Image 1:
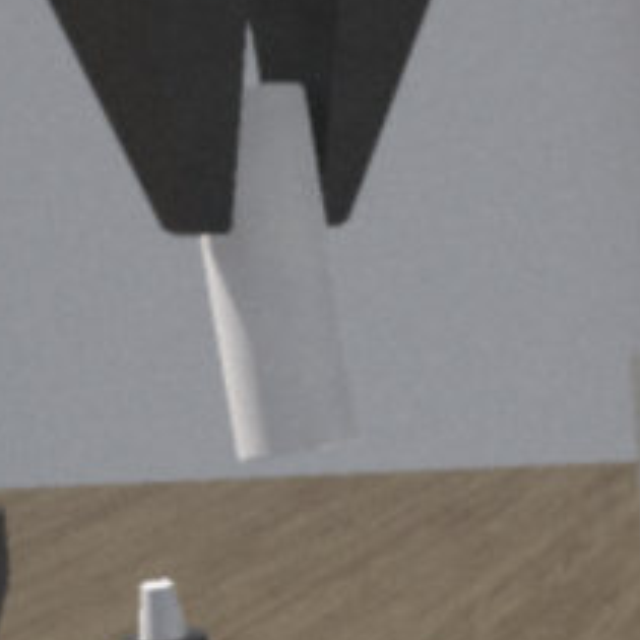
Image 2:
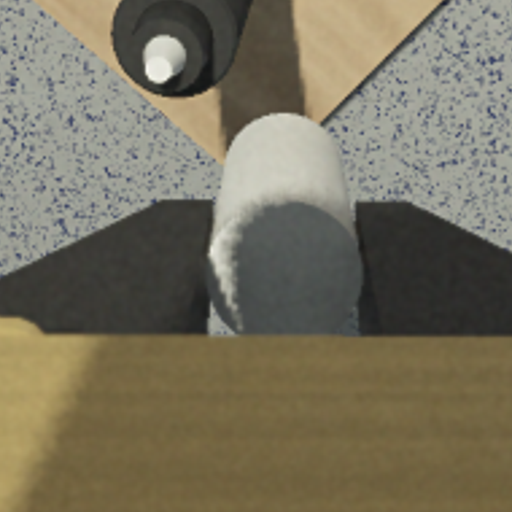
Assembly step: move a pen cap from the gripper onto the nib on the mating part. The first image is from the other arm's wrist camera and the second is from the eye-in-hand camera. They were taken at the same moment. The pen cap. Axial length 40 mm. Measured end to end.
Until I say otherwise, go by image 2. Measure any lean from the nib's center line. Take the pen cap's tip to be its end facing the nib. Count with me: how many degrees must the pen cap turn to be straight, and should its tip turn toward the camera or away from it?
7.7 degrees, toward the camera.

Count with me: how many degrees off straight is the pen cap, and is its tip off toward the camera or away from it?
7.7 degrees, away from the camera.

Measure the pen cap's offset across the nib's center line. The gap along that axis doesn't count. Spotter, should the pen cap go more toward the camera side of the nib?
Yes

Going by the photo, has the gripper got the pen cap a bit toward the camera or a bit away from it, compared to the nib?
A bit away from the camera, 3 mm.

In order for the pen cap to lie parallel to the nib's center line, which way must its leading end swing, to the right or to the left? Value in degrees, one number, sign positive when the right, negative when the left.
0.8
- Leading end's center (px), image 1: (300, 451)
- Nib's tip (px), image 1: (156, 584)
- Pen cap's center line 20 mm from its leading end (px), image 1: (271, 274)
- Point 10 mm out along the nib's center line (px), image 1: (145, 496)
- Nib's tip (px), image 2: (158, 69)
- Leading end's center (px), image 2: (283, 171)
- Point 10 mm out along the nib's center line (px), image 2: (146, 93)
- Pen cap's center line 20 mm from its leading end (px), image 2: (284, 216)
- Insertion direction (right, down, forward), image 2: [0.04, -0.40, 0.91]
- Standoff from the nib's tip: 12 mm
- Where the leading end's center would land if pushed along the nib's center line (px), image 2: (288, 137)
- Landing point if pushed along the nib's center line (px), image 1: (312, 556)
